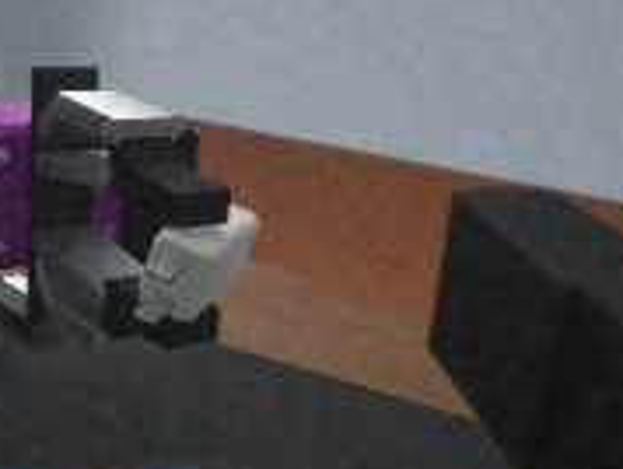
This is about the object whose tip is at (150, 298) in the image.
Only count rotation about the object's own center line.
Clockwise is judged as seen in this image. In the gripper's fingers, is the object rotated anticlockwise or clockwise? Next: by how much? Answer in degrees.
clockwise, 15.0°
